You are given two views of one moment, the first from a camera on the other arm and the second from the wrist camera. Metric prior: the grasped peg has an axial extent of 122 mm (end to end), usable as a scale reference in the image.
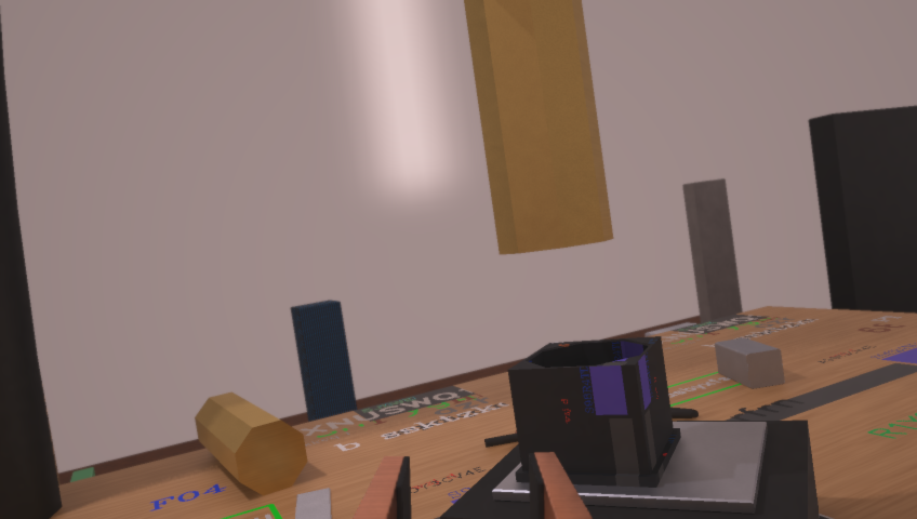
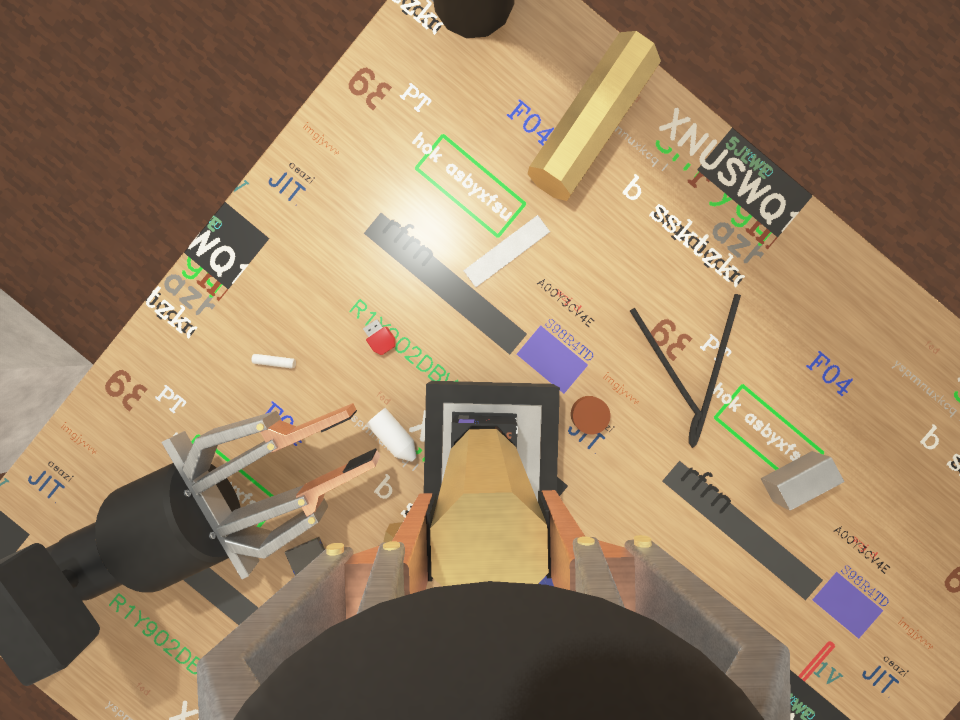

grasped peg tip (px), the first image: [556, 246]
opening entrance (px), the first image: [587, 352]
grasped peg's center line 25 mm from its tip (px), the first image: [546, 178]
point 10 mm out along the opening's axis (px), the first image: [583, 325]
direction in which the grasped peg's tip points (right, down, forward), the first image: [0.14, 0.99, 0.03]
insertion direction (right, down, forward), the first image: [0.15, 0.99, 0.05]
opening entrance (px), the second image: [483, 456]
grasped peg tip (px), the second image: [483, 461]
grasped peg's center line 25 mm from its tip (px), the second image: [484, 473]
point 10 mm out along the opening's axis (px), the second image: [483, 459]
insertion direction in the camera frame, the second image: [0.01, -0.03, 1.00]
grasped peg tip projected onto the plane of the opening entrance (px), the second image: [483, 447]
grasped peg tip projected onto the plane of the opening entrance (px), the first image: [571, 353]
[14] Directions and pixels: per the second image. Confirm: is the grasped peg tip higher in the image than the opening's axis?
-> yes
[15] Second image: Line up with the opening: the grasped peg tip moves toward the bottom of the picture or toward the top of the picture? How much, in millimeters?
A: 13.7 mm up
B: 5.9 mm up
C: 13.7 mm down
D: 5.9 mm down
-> D
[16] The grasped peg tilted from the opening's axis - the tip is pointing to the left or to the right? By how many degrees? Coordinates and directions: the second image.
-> 1° left
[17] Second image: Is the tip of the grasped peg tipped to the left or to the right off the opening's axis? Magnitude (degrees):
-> 1° left
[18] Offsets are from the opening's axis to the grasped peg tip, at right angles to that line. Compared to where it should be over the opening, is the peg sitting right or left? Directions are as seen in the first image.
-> left
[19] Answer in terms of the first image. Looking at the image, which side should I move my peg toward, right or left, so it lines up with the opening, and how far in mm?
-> Right, 5.7 mm
